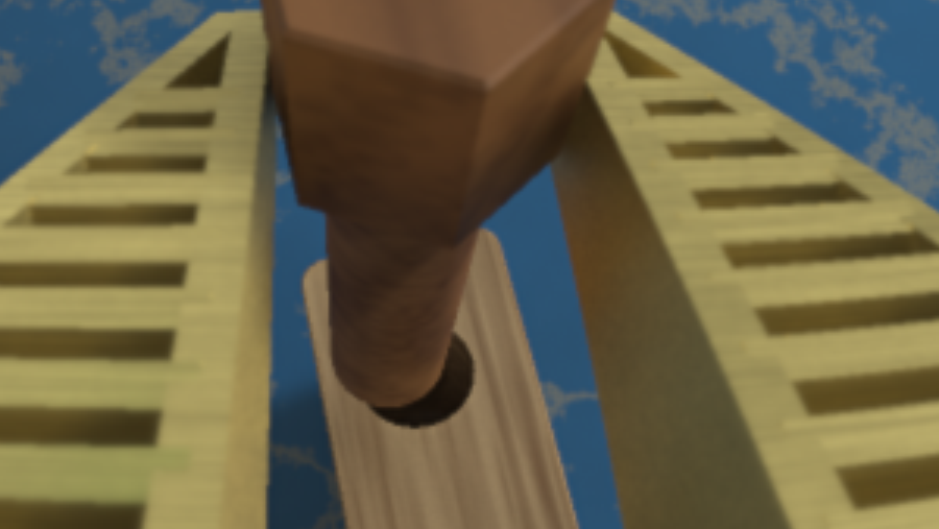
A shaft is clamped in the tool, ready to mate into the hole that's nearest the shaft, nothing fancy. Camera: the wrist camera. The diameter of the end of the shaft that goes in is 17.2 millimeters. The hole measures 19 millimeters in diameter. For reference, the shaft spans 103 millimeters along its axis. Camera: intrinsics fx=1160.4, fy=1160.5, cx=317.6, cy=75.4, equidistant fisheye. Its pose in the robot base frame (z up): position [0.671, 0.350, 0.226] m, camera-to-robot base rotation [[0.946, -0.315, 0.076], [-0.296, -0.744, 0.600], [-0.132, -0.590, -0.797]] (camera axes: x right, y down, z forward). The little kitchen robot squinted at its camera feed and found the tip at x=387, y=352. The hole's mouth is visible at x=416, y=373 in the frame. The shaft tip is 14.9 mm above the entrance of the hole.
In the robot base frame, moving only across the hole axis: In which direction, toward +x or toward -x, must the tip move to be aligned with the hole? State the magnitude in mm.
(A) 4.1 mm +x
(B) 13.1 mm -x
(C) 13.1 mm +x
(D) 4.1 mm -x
A
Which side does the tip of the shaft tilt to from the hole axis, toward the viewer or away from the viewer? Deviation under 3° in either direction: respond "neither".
Away
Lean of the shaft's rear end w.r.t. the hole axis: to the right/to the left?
Right
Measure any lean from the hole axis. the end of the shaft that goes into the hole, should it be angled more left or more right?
right
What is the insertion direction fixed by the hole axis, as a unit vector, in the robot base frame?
[0.00, 0.00, -1.00]
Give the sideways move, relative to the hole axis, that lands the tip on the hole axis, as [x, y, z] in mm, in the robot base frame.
[4.1, 1.1, 0.0]
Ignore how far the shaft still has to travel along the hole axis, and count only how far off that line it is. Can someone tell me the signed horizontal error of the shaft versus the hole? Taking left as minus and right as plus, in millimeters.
-3.8 mm
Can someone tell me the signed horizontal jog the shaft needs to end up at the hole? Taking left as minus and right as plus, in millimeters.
+3.8 mm
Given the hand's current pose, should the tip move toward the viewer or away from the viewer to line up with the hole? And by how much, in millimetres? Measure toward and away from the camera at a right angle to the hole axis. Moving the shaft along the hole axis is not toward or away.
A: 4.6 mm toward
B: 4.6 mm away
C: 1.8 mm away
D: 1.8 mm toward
C
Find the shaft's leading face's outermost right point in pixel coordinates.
x=443, y=343
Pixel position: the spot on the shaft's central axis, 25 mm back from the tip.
x=394, y=296
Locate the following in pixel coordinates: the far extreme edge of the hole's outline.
x=406, y=321
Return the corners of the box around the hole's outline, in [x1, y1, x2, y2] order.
[358, 320, 474, 427]
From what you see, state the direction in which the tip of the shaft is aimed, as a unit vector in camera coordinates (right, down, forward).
[0.02, 0.51, 0.86]
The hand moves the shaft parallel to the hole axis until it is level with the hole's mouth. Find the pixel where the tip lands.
x=395, y=387
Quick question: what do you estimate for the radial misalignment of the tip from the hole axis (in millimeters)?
4.2
